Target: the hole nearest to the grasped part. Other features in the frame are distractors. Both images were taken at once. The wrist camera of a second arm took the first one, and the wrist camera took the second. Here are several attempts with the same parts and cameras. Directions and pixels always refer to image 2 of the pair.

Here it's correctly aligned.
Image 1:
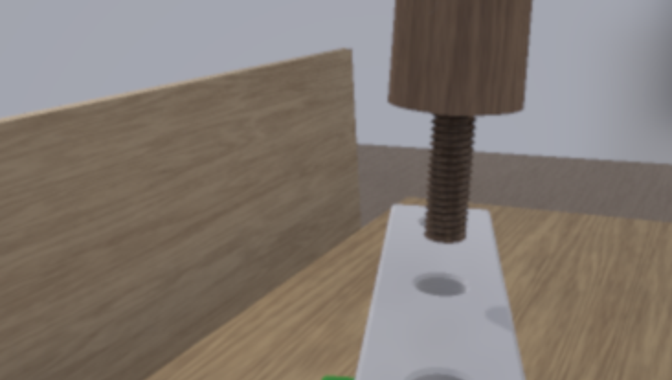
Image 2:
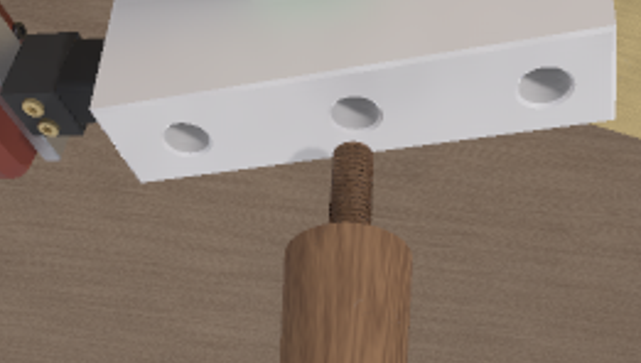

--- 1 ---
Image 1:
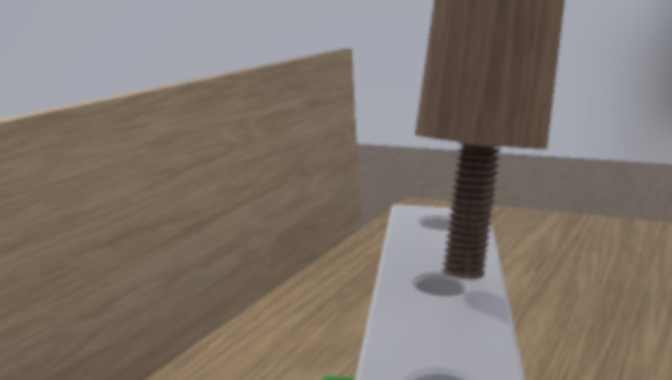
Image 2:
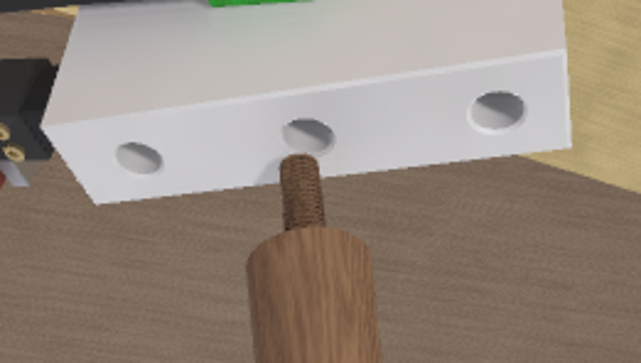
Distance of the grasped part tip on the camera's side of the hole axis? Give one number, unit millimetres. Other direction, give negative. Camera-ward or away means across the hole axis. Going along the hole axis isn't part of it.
-4

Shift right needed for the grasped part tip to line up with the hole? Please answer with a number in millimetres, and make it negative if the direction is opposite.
+1

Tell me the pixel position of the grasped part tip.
[298, 165]

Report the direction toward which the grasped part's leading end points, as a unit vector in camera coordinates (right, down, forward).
[-0.07, -0.85, 0.53]

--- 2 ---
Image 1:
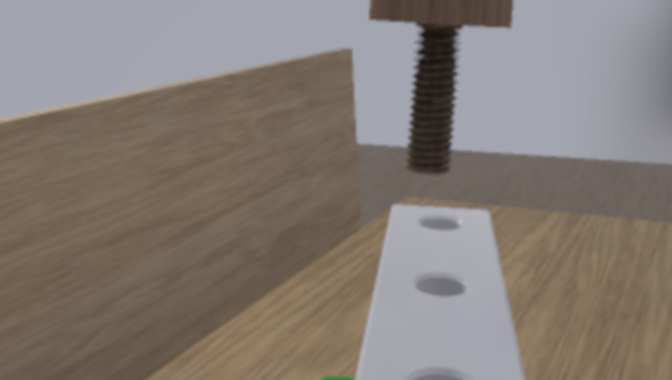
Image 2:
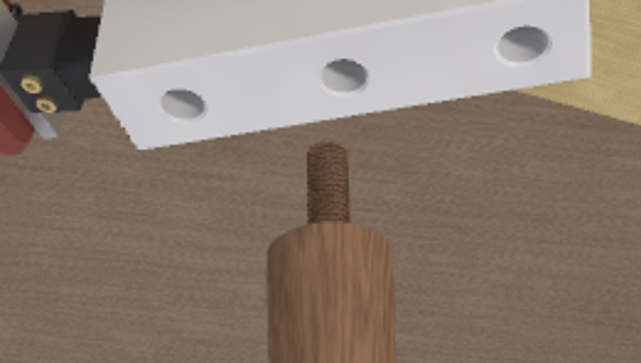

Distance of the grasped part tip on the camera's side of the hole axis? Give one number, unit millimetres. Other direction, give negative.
+3

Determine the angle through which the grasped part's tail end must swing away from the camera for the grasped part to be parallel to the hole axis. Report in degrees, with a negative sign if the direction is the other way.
-0.1

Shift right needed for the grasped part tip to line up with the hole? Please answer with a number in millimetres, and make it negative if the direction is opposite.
+3

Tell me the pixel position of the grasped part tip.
[327, 152]

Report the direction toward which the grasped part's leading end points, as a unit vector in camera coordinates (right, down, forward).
[0.00, -0.88, 0.48]
